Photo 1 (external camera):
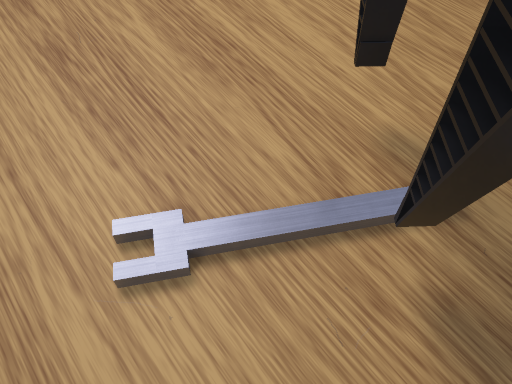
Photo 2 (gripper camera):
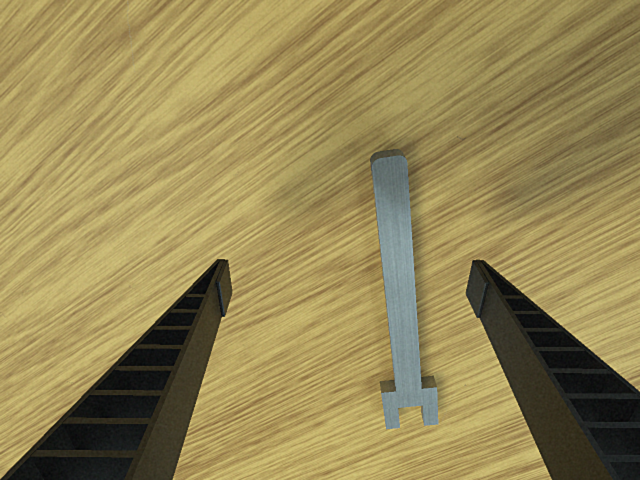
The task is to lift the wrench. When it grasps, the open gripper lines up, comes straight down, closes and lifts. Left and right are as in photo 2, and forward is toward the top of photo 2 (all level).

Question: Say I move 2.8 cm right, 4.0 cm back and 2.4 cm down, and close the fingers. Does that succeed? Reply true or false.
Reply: false
